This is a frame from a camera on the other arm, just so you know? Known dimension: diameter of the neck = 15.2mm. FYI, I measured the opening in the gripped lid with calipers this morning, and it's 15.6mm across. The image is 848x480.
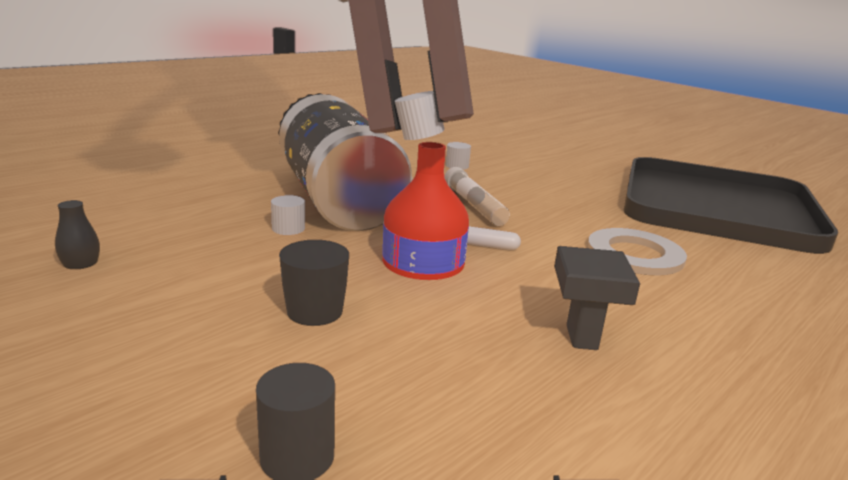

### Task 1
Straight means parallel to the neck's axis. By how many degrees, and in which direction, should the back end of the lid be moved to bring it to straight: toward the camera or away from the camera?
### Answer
3.2°, toward the camera

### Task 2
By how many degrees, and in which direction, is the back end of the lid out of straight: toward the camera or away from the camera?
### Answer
3.2°, away from the camera

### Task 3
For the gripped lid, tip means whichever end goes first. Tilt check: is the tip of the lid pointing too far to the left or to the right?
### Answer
right

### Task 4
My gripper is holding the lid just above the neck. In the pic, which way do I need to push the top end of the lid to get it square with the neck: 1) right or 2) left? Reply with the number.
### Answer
1

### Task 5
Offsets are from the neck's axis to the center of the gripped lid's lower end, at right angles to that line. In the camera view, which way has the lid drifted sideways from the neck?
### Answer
To the left

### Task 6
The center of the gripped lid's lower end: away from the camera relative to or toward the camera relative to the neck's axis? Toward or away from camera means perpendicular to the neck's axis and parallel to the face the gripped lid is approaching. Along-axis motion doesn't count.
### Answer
Toward
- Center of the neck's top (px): (432, 145)
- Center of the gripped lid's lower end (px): (424, 134)
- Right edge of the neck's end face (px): (446, 146)
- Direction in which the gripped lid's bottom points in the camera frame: [0.22, 0.91, 0.34]
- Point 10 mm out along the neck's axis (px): (433, 127)
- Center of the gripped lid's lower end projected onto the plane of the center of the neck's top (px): (422, 161)
